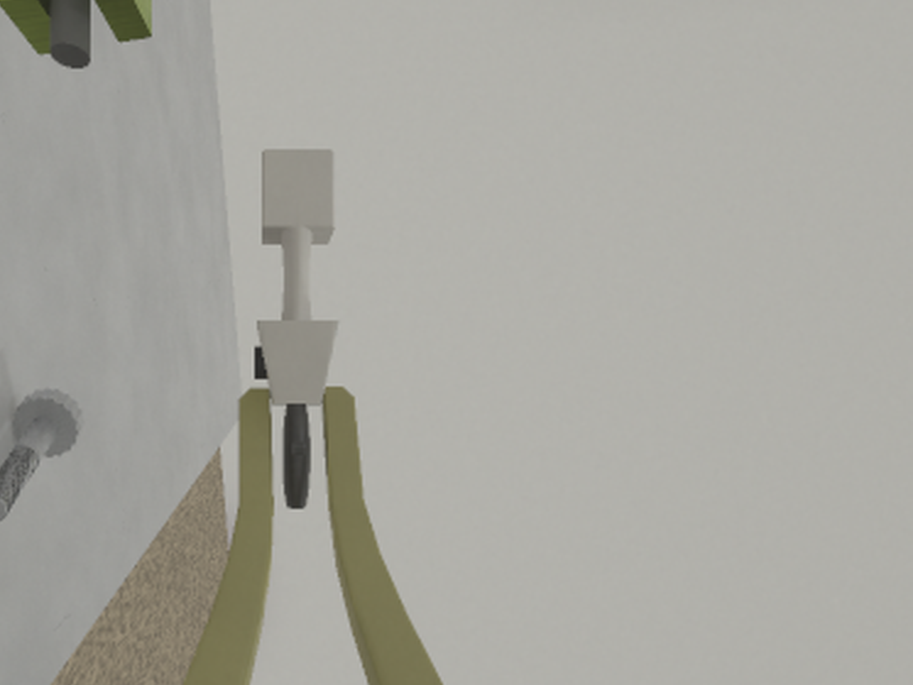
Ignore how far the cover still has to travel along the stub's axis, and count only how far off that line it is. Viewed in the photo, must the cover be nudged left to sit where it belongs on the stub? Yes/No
Yes

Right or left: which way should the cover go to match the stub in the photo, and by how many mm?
Left, 32 mm

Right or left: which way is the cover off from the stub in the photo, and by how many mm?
Right, 32 mm

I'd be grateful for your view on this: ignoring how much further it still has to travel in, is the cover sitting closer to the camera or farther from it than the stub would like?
farther

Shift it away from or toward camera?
Toward

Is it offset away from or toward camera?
Away

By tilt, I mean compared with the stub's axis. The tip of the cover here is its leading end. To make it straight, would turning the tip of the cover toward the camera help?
No
